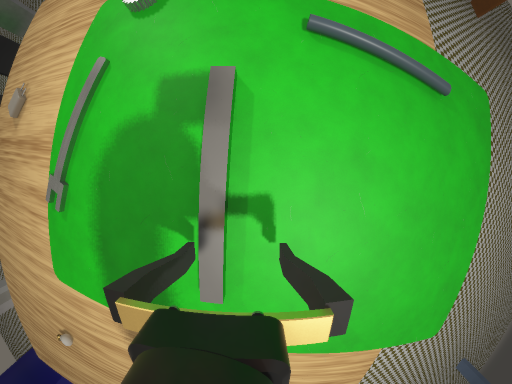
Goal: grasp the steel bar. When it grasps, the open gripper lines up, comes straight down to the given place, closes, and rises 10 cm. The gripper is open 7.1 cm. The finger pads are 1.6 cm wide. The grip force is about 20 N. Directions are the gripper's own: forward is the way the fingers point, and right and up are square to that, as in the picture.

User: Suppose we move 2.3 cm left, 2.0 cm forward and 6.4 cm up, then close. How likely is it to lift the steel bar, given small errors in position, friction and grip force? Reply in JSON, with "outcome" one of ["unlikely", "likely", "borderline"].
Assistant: {"outcome": "likely"}
